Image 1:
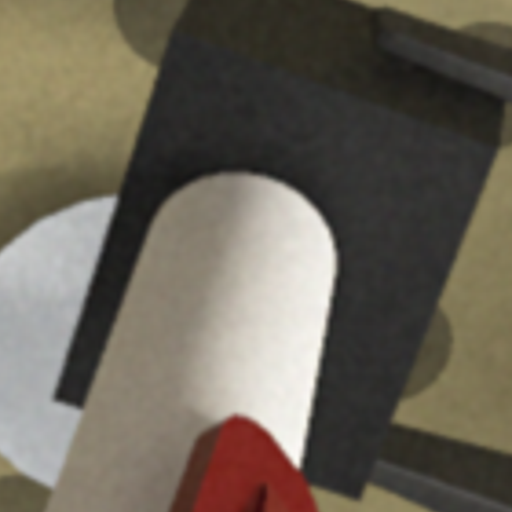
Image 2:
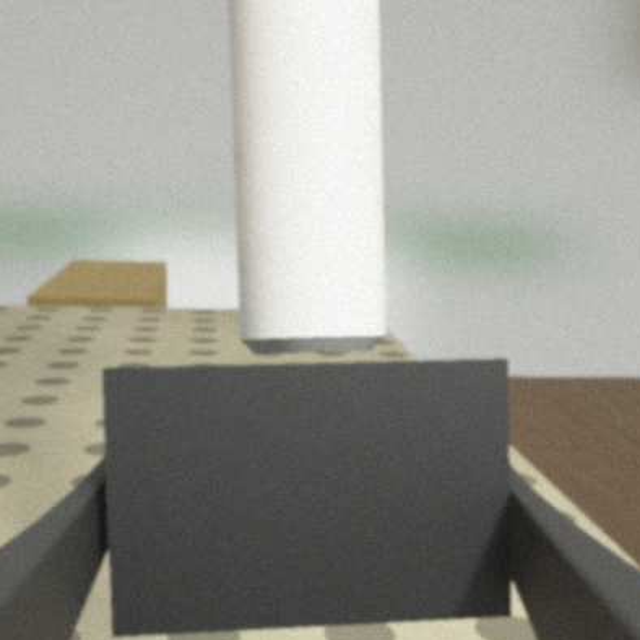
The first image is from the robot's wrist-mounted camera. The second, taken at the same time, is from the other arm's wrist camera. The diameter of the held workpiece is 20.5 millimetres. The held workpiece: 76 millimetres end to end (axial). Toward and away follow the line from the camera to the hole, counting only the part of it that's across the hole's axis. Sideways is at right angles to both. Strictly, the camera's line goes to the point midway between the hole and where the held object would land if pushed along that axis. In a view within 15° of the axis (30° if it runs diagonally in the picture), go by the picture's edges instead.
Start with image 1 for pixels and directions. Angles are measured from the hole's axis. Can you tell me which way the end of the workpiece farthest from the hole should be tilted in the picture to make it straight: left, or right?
Left

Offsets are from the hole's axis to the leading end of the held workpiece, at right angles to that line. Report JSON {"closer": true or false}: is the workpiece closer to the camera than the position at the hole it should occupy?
{"closer": true}
